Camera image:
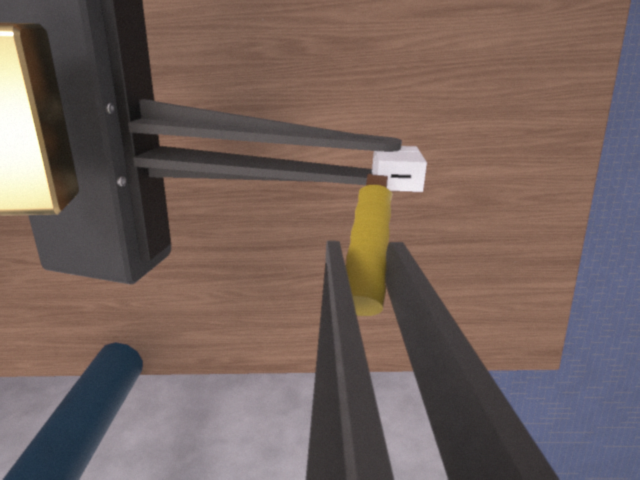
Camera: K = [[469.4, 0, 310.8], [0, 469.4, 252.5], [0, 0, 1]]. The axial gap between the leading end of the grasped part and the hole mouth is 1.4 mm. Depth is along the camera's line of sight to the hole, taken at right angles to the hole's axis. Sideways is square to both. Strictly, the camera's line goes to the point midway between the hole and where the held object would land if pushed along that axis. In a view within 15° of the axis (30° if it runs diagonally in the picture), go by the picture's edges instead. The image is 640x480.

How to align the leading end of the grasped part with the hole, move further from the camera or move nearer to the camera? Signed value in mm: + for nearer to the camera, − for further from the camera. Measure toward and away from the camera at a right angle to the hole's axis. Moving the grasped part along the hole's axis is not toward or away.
-3.8
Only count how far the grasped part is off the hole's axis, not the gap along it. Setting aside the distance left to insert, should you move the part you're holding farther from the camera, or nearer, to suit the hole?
Farther
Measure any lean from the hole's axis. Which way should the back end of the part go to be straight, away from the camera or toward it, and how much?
Toward the camera, 4 degrees.
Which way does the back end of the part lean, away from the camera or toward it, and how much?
Away from the camera, 4 degrees.
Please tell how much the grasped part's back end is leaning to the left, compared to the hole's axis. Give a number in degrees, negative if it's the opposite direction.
9
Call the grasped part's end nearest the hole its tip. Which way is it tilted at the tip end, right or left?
right
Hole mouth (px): (401, 176)
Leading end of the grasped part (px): (377, 176)
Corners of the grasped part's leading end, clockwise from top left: (368, 174), (387, 175), (387, 178), (368, 177)
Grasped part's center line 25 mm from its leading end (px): (373, 205)
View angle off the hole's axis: 19°
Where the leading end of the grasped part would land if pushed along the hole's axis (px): (377, 175)
